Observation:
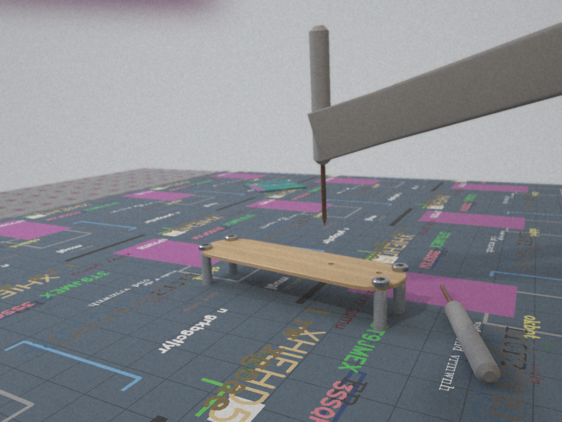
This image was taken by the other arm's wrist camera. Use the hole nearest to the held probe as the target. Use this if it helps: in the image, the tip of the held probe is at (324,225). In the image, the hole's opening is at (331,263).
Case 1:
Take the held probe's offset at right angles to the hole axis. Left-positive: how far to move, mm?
-2.8 mm
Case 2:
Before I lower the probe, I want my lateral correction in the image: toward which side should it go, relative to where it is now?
The right.
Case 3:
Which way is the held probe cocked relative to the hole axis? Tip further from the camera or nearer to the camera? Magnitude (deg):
6 deg further
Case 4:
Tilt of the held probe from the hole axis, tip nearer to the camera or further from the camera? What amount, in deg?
6 deg further
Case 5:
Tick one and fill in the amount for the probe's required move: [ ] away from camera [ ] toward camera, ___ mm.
Away from camera, 6.0 mm
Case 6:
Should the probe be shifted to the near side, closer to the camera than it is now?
No
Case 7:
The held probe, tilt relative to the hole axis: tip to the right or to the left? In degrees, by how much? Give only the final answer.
1 deg right
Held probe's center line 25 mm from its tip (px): (322,165)
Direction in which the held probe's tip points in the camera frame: [0.06, 0.95, 0.30]
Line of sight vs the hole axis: 72 deg
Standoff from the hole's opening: 18.5 mm
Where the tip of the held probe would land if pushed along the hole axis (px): (325,268)
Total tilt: 6 deg
